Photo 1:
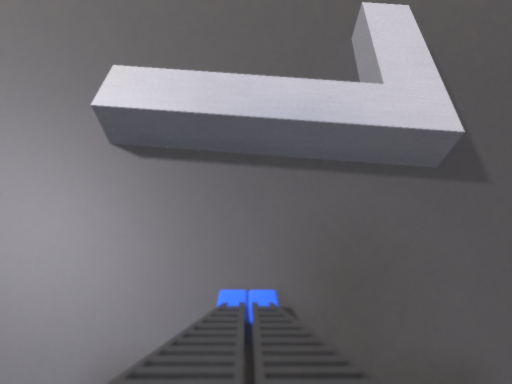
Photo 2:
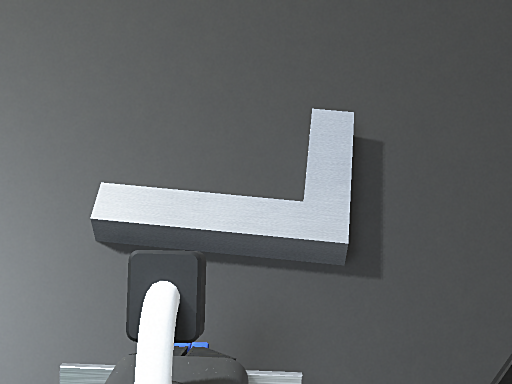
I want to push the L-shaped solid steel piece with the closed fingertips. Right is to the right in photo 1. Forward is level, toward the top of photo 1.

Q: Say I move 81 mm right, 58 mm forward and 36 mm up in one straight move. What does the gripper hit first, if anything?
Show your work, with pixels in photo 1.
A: Path of the gripper's tip: (248, 300) to (474, 109)
Height above the table: 5 mm to 41 mm
Nothing is in the way.
Answer: Nothing
